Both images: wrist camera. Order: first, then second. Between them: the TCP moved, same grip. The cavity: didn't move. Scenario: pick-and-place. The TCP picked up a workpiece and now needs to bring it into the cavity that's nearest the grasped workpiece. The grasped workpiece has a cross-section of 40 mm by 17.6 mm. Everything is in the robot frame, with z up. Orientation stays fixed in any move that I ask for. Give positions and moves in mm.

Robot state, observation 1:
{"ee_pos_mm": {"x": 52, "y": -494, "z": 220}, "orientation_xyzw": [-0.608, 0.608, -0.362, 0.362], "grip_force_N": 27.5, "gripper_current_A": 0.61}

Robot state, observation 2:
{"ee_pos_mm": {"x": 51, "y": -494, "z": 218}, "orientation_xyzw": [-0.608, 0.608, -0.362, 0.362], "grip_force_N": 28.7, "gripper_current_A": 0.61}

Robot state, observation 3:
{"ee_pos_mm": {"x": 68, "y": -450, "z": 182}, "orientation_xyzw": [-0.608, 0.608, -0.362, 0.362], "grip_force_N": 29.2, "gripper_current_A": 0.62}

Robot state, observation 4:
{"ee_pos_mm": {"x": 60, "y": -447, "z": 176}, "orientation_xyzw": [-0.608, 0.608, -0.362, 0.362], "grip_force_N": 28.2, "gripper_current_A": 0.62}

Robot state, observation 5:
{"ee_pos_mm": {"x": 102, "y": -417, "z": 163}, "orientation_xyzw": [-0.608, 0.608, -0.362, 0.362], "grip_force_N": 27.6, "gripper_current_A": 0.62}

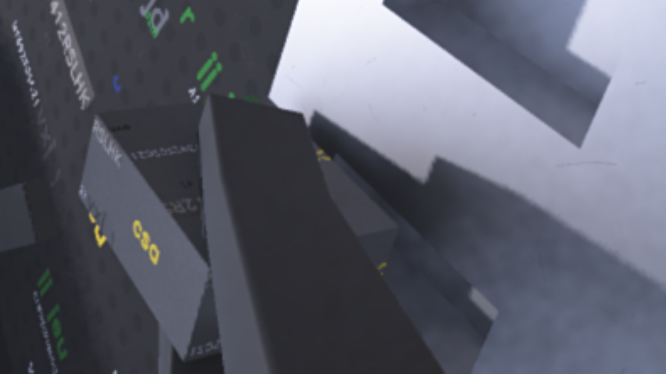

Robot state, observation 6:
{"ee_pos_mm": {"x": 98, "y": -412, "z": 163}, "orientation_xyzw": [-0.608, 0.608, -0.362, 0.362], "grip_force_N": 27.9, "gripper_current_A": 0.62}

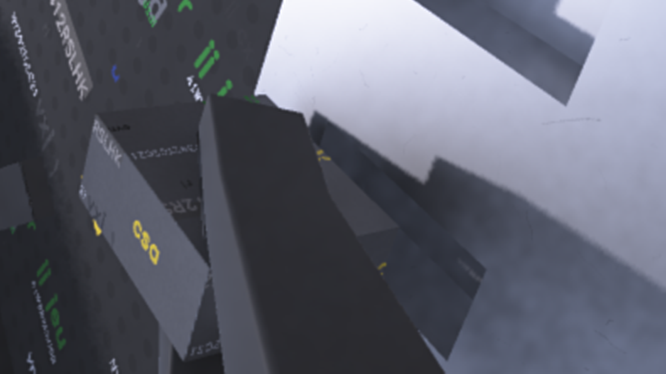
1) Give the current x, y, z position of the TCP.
{"x": 98, "y": -412, "z": 163}

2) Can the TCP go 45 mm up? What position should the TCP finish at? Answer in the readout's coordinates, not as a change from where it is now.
{"x": 98, "y": -412, "z": 208}

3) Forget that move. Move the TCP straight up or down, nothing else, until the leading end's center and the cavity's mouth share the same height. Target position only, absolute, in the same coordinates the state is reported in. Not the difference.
{"x": 98, "y": -412, "z": 158}

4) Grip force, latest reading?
27.9 N
